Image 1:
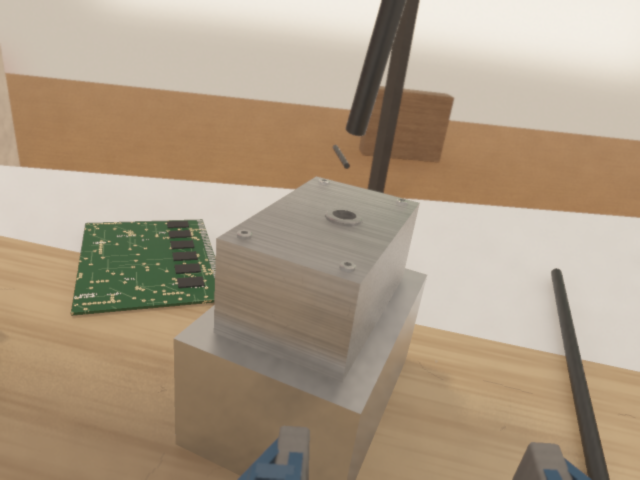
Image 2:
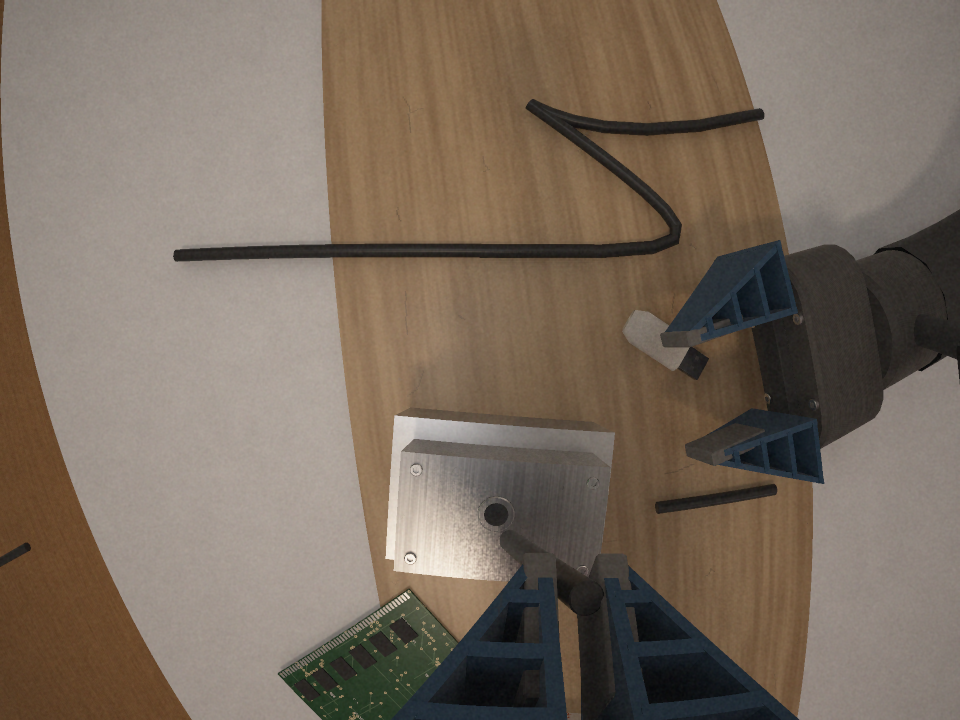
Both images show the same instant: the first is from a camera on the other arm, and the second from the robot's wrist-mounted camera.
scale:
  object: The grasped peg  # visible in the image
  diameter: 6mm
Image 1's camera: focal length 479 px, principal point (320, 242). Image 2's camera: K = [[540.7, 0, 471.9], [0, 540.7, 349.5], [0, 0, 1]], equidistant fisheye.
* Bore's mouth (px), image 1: (344, 214)
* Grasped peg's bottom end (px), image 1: (355, 131)
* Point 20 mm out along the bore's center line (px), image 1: (353, 153)
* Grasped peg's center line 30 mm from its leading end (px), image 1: (386, 23)
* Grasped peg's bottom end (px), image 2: (509, 540)
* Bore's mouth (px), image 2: (496, 514)
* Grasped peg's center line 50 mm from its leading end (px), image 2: (560, 578)
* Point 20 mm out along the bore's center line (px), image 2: (497, 533)
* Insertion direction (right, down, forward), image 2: [0.03, 0.03, 1.00]
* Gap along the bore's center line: 27 mm
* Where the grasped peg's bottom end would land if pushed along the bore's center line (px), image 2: (506, 514)
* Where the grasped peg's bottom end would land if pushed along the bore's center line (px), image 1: (341, 218)

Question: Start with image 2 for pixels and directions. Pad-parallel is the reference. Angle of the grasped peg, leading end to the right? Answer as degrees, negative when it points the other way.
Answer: -8

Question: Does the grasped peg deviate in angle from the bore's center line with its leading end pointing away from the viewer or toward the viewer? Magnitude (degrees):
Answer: Away, 9°

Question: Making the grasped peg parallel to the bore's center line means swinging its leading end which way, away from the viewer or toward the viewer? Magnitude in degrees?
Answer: Toward, 9°

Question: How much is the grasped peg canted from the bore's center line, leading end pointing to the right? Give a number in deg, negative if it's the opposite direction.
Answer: -9

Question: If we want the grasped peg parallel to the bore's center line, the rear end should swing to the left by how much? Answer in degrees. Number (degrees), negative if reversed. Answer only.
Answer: 9
